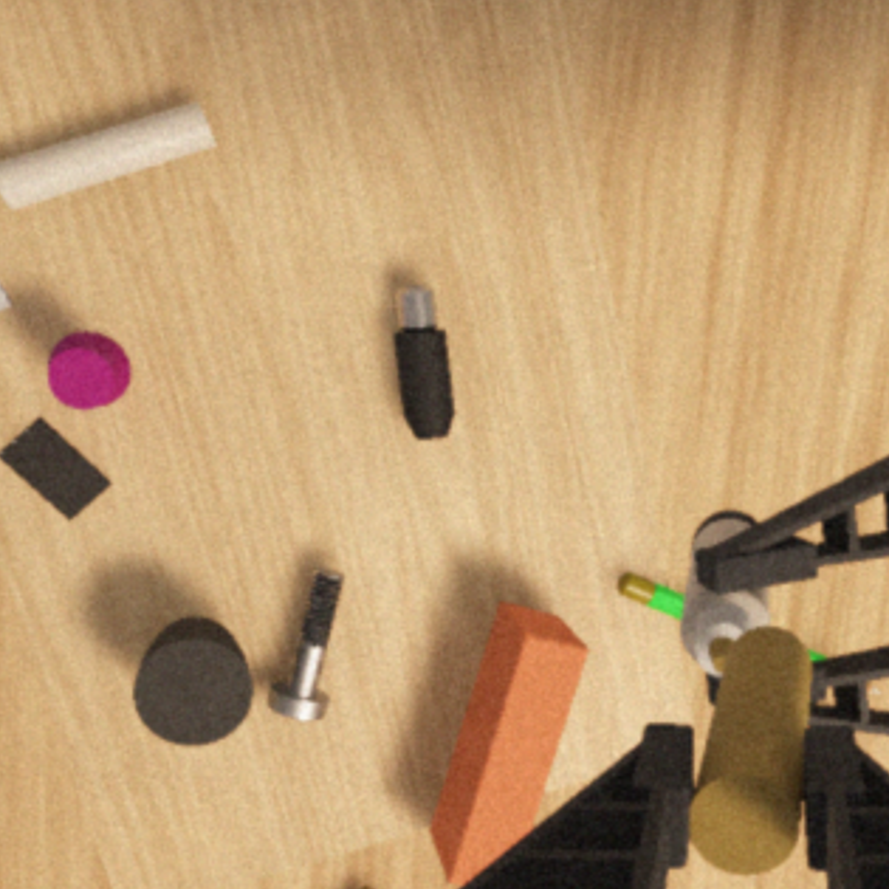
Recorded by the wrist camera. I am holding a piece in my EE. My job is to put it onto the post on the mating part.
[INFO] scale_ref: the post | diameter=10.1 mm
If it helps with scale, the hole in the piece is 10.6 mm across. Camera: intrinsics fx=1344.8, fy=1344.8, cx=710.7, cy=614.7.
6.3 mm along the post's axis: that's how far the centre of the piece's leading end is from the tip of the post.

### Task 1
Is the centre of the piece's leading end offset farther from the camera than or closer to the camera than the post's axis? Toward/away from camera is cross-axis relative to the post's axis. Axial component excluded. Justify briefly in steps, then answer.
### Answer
Leading end at (768, 665), post at (722, 664)
Gap along the axis ≈ 6.3 mm
Pushed straight on, it lands at (768, 651)
Its miss has a component of 14.5 px closer to the camera
Scale that way ≈ 5.99 px/mm
Offset = 14.5 / 5.99 = 2.4 mm
=> closer
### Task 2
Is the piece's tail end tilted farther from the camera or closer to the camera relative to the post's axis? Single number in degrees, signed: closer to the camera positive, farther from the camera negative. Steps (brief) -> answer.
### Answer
If it were straight, the piece would be seen about 21° from end-on
It's seen about 21° from end-on
Its tail end leans 21 - 21 = 0°
=> 0
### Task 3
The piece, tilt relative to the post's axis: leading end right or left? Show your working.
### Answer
Leading end at (768, 665)
50 mm back along its center line: (744, 816)
If it were straight, that would be at (772, 816)
The difference has a component of 27.4 px left
At about 8.57 px/mm, that's 27.4 / 8.57 = 3.2 mm
Its tail end leans asin(3.2 / 50) = 4° that way, so its leading end points right
=> right
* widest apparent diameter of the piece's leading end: 86 px
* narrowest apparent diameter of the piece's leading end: 79 px
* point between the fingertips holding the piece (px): (748, 761)
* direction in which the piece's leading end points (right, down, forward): [0.10, -0.32, 0.94]
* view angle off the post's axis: 21°
